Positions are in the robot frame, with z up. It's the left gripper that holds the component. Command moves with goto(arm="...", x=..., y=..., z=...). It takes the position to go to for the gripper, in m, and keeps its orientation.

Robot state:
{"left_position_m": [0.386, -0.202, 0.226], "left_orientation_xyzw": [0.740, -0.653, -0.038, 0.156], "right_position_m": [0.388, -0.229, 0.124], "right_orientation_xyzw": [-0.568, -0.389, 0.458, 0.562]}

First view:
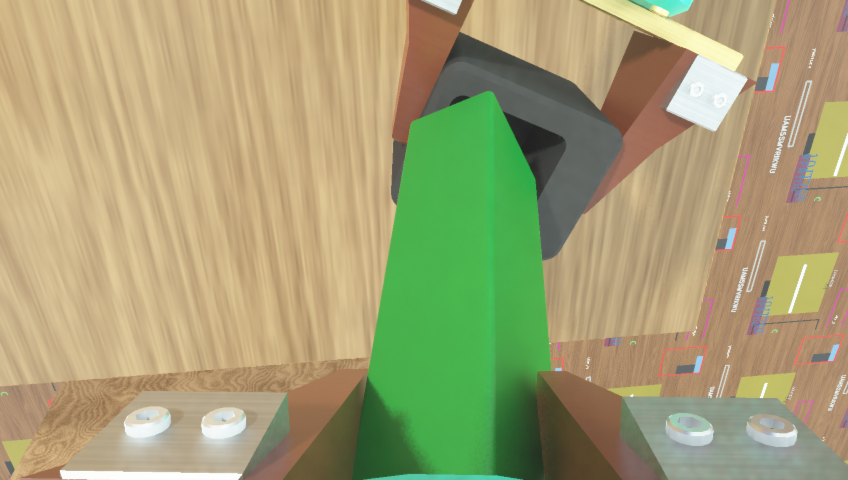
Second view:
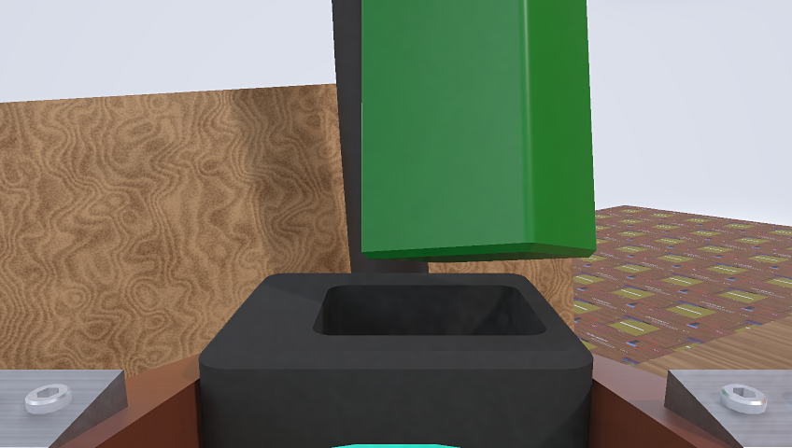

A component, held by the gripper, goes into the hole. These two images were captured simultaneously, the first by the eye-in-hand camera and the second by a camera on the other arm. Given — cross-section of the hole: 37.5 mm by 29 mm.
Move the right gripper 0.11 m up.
goto(arm="right", x=0.388, y=-0.229, z=0.234)
